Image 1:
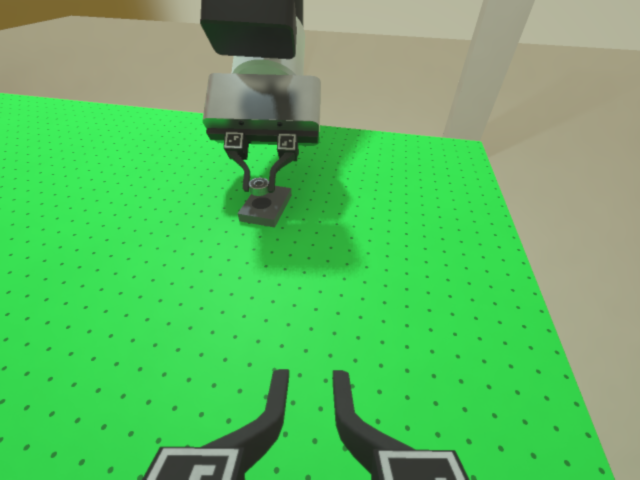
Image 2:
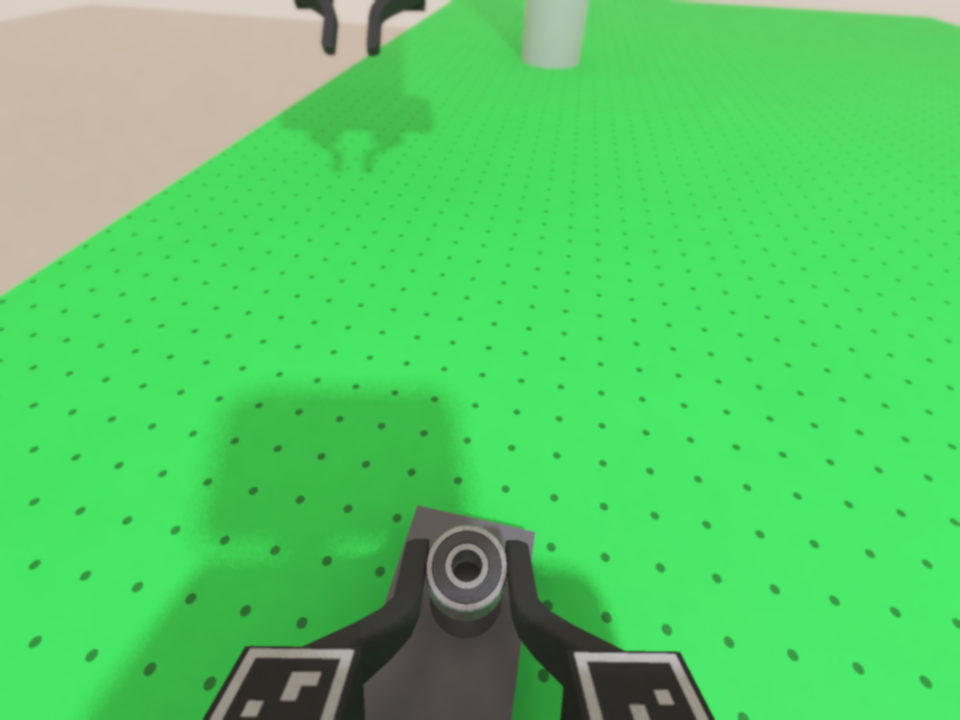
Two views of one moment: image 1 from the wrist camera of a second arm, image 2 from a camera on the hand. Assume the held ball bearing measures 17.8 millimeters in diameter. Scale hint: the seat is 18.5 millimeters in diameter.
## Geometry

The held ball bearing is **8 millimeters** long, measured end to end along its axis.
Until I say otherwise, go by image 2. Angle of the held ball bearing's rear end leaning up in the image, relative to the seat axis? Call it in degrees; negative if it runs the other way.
0.0
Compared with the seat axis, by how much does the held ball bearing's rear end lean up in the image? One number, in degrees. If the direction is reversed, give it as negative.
0.0
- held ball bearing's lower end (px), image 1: (259, 190)
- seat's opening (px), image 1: (261, 203)
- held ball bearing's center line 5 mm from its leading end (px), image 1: (259, 185)
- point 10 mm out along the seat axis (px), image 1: (260, 194)
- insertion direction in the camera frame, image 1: [-0.02, 0.73, 0.69]
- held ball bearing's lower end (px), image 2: (466, 576)
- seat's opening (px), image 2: (466, 596)
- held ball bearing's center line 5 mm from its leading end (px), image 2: (466, 569)
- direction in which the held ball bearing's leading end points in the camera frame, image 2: [-0.03, 0.69, 0.72]
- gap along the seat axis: 14.5 mm
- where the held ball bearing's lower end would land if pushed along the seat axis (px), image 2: (466, 595)
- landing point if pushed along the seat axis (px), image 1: (261, 203)
